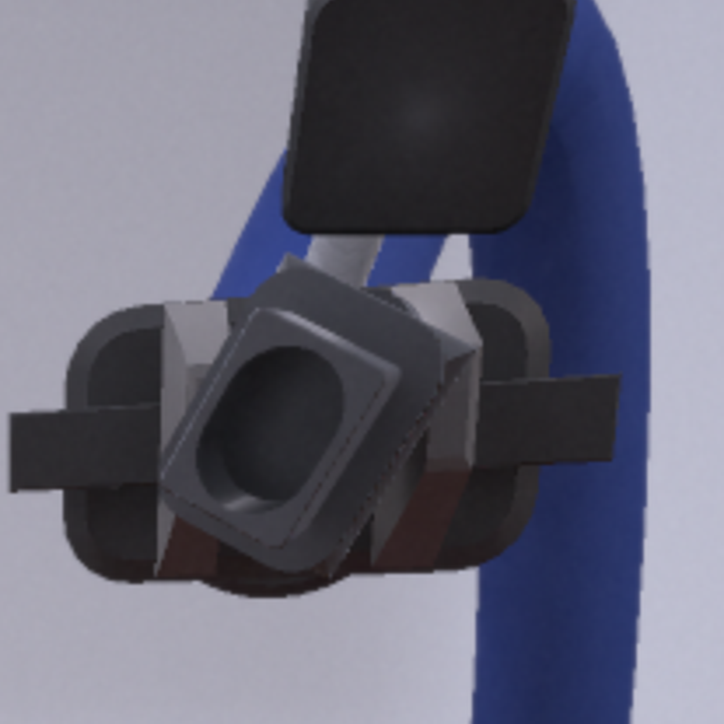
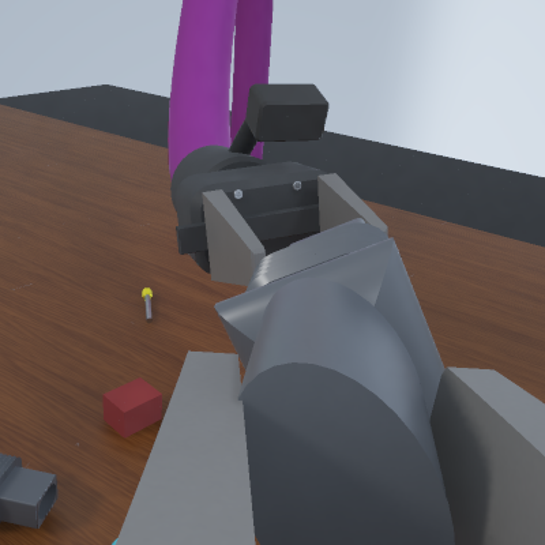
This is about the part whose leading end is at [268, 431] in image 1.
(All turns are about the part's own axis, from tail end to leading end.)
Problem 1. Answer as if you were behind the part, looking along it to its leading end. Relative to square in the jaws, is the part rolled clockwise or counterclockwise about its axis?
counterclockwise
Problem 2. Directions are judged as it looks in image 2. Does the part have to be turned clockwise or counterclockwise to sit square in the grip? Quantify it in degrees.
clockwise, 29°
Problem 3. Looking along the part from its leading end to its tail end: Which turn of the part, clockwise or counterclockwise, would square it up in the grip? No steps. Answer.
counterclockwise
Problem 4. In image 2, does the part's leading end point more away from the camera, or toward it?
away
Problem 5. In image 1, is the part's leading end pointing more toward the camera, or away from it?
toward
